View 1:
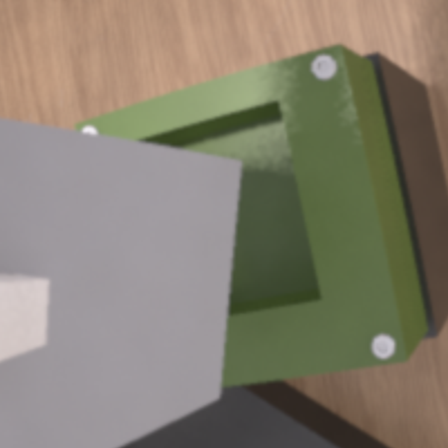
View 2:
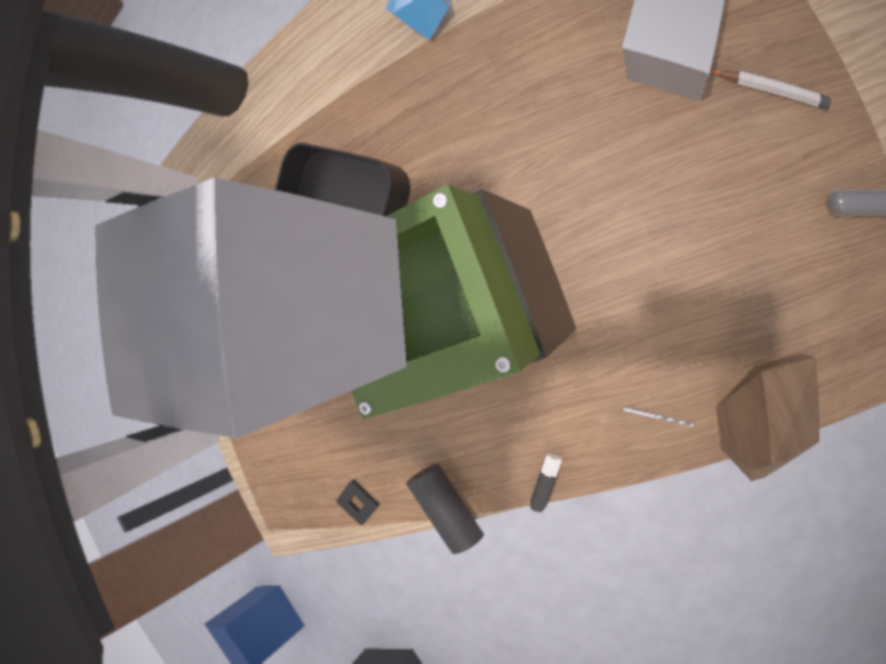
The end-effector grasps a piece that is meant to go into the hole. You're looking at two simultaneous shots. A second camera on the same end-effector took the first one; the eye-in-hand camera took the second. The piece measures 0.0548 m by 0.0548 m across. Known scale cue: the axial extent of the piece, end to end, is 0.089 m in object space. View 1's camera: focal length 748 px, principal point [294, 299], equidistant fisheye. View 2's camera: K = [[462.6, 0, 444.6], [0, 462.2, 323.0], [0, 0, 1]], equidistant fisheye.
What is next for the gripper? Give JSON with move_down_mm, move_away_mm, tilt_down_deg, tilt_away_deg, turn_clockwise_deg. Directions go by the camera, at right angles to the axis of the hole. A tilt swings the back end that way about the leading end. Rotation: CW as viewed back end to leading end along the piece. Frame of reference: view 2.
{"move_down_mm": 3.9, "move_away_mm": -8.3, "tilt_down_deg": 2, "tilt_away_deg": 5, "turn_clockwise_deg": -17}
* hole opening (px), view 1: [208, 220]
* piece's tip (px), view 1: [129, 266]
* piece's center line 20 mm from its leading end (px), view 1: [81, 271]
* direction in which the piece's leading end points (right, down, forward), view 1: [0.34, -0.09, 0.94]
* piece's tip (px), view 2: [338, 298]
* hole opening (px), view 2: [405, 297]
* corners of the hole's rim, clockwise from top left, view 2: [340, 264], [435, 215], [480, 335], [379, 372]
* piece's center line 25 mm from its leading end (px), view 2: [300, 301]
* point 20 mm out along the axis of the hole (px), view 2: [381, 301]
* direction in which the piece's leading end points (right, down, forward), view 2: [0.34, -0.09, 0.94]
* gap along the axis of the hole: 3.82 cm
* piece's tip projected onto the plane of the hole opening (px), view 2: [388, 291]
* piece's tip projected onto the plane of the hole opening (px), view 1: [196, 248]
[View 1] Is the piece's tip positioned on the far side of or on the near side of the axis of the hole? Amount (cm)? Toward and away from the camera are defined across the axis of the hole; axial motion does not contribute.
0.58 cm to the far side
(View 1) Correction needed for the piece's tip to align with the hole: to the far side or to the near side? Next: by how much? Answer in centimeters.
0.58 cm to the near side
